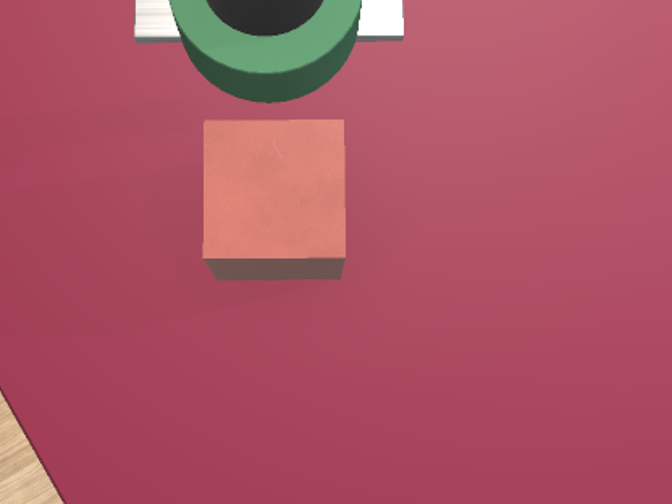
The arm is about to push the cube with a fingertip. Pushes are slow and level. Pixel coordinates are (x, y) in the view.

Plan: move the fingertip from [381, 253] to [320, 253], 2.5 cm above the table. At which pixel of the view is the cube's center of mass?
[276, 205]

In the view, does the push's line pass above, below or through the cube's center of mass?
Below it

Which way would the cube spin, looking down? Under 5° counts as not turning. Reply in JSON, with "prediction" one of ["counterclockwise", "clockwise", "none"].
{"prediction": "clockwise"}
